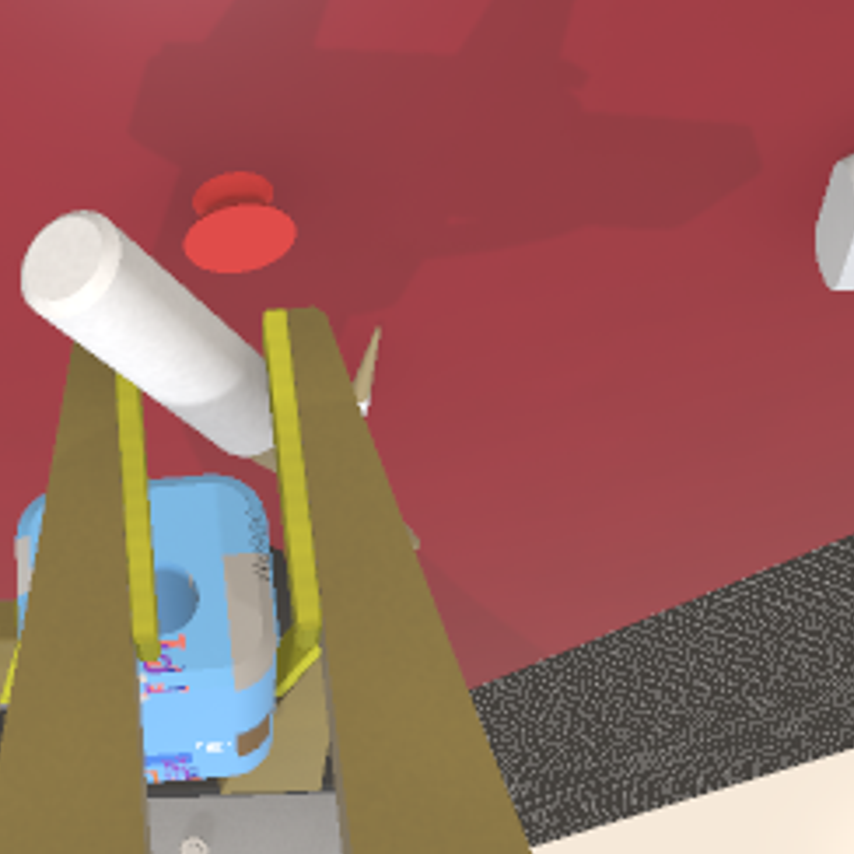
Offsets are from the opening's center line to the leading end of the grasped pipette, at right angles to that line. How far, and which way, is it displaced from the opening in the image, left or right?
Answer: 30.2 mm right
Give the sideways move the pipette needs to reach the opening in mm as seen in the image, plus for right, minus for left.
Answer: -30.2 mm
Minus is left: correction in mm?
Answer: -30.2 mm
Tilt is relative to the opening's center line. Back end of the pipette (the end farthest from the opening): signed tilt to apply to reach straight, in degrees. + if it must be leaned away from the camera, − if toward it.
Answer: 5°
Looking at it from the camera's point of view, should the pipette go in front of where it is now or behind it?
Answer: front
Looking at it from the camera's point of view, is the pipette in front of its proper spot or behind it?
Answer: behind
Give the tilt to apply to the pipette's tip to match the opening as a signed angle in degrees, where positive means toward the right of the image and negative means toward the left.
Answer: -25°
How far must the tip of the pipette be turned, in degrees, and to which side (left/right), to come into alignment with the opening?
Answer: 25 degrees, left
